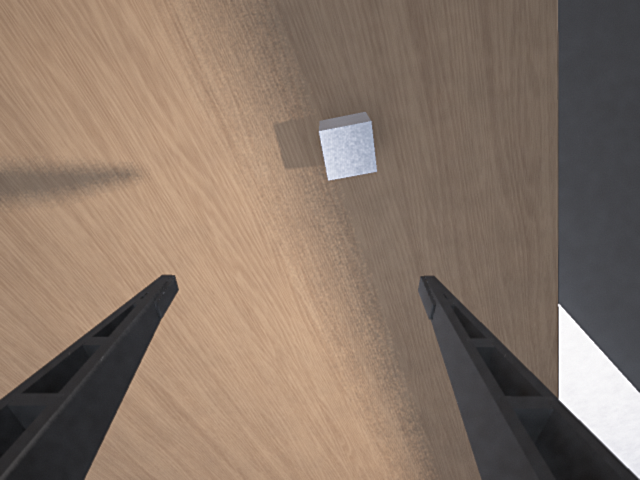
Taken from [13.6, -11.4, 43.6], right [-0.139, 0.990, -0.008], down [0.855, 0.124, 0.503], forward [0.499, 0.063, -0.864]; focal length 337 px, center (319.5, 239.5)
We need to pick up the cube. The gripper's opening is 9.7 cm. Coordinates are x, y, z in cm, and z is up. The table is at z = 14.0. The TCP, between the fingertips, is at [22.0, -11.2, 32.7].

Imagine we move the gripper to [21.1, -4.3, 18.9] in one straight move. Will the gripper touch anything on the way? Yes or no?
No

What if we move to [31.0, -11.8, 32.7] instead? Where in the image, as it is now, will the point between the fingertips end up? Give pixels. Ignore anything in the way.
[268, 415]

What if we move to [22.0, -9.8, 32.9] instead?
[332, 289]
